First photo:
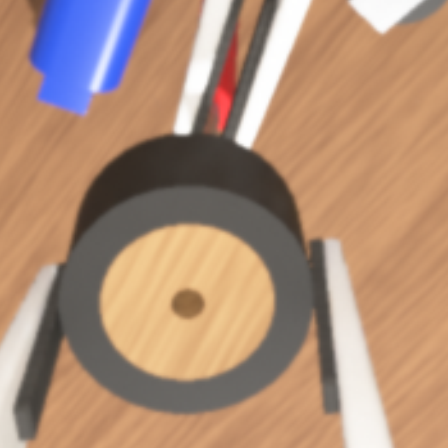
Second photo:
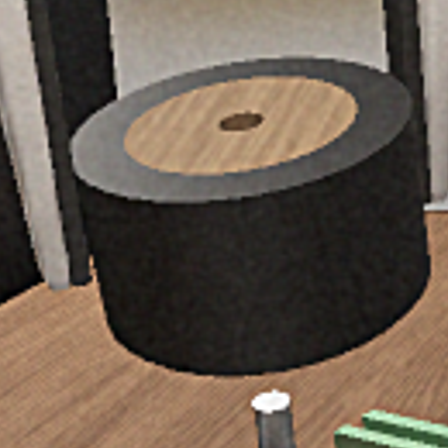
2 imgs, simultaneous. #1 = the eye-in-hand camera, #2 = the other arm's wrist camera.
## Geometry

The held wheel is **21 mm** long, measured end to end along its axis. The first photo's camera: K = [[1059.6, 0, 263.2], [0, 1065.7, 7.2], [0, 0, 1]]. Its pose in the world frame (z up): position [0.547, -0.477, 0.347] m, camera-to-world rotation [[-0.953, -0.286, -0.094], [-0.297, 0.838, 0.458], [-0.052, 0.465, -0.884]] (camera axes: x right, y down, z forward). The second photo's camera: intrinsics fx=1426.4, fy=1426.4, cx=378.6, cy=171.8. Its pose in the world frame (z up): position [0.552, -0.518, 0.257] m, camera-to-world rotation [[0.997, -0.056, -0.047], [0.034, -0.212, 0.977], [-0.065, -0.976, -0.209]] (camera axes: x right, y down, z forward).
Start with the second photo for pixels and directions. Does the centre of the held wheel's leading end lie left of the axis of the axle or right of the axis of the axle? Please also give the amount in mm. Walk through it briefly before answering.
Leading end at (269, 288), axle at (271, 401)
Gap along the axis ≈ 13.1 mm
Pushed straight on, it lands at (281, 388)
Its miss has a component of 11.4 px right
Scale that way ≈ 8.68 px/mm
Offset = 11.4 / 8.68 = 1.3 mm
=> 1.3 mm right
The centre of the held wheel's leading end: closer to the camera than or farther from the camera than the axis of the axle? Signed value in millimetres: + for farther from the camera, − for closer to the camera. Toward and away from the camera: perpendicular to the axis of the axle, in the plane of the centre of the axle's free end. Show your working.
The second photo: leading end at (269, 288), axle at (271, 401)
The first photo: leading end at (188, 235), axle at (202, 184)
Let g be the gap along the axis, d the offset away from the second photo's camera, and s the offset to the right in the second photo
s ≈ 1.3 mm
In the second photo it looks 12.6 mm out along the axis: 0.87 g + 0.5 d = 12.6
In the first photo it looks 8.4 mm out along the axis: 0.48 g + 0.88 d - 0.04 s = 8.4
Solving: g = 13.1 mm, d = 2.5 mm
=> +2.5
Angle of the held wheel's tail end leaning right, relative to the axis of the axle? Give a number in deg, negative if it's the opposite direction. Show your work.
Leading end at (269, 288)
20 mm back along its center line: (241, 127)
If it were straight, that would be at (249, 122)
The difference has a component of 8.6 px left
At about 9.33 px/mm, that's 8.6 / 9.33 = 0.9 mm
Its tail end leans asin(0.9 / 20) = 3° that way, so its leading end points right
=> -3
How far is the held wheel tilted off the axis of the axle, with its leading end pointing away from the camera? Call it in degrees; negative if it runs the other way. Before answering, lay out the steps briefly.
If it were straight, the held wheel would be seen about 64° from end-on
It's seen about 61° from end-on
Its tail end leans 64 - 61 = 3° closer to the camera, so its leading end points farther from the camera
=> +3
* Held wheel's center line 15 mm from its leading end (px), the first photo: (188, 283)
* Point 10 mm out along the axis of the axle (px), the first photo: (199, 213)
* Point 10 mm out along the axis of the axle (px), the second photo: (262, 324)
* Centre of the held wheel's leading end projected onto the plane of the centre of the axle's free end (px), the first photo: (193, 196)
